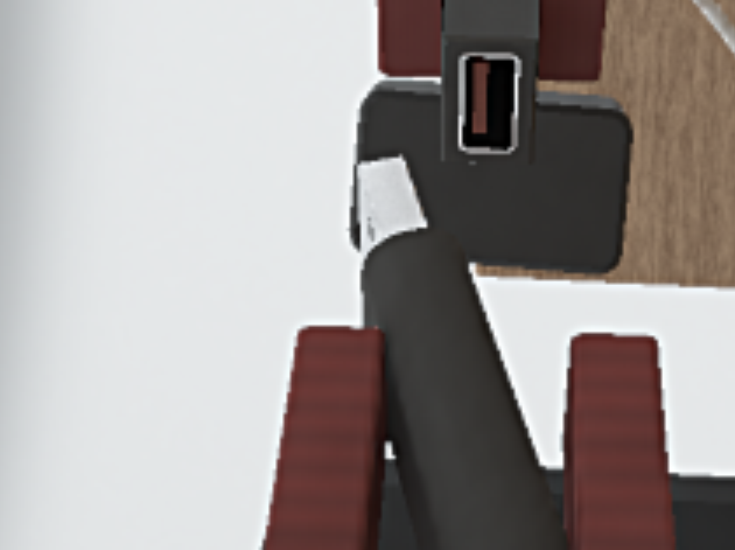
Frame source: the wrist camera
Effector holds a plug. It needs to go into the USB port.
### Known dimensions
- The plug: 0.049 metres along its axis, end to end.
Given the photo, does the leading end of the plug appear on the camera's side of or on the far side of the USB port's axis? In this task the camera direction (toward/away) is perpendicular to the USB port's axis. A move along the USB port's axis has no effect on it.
far side

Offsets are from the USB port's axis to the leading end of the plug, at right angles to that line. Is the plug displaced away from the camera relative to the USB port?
Yes

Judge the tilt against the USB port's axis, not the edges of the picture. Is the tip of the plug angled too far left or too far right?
Too far left

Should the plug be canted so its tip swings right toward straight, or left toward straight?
Right

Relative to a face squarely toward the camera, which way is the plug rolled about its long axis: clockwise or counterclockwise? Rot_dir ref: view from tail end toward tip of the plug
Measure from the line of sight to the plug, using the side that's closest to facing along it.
clockwise
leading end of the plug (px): (381,203)
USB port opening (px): (488,104)
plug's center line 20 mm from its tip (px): (432,365)
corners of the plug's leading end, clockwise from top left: (356,162), (403,154), (404,242), (360,251)
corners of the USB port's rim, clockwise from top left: (464,55), (516,57), (512,150), (462,148)
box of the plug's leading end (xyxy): [356, 154, 404, 251]
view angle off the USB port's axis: 42°
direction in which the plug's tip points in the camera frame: [-0.29, -0.57, 0.77]
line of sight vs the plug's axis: 47°
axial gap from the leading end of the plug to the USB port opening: 14.1 mm
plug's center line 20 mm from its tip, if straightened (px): (362,371)
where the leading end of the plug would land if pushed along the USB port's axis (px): (392,105)
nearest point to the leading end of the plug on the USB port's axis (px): (485,201)
